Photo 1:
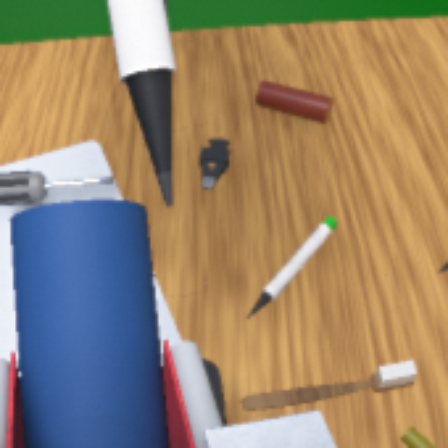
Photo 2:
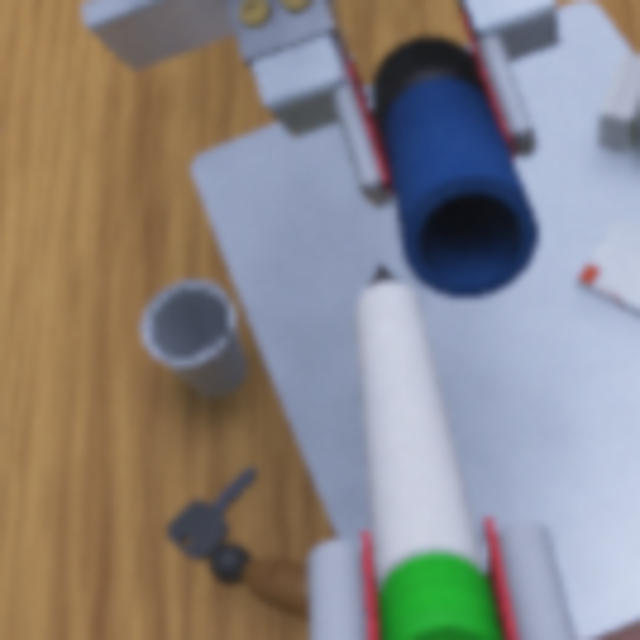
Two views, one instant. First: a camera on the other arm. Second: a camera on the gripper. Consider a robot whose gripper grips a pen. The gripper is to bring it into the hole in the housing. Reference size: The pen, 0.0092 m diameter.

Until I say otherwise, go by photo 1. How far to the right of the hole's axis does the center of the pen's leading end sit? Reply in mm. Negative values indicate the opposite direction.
14
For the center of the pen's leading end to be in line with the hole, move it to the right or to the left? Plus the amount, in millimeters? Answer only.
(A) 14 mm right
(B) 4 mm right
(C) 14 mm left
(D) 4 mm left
C
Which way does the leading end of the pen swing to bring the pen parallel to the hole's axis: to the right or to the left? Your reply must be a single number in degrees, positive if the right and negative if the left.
-2
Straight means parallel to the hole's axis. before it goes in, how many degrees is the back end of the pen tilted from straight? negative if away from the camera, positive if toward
+10°
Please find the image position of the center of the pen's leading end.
(169, 206)
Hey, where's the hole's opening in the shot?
(78, 216)
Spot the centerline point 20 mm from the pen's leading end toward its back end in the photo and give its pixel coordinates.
(149, 82)
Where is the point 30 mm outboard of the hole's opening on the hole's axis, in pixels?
(63, 44)
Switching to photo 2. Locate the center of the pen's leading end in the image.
(381, 266)
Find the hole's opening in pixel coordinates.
(470, 239)
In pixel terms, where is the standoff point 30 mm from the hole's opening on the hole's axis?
(499, 342)
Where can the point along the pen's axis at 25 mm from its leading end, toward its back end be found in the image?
(390, 323)
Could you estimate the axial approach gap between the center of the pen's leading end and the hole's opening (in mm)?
0
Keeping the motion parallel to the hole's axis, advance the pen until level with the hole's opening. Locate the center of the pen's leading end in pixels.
(381, 266)
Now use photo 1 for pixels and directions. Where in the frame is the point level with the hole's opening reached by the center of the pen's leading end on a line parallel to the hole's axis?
(169, 207)
